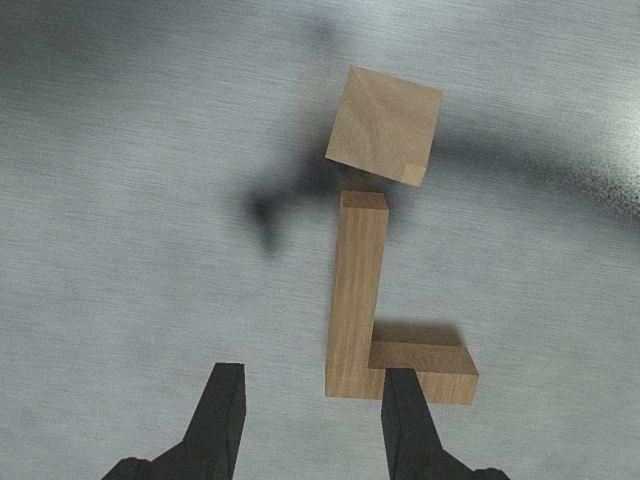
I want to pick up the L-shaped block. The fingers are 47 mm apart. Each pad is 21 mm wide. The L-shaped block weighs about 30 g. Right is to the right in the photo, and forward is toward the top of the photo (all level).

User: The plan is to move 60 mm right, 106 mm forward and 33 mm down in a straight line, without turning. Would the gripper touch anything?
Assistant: Yes
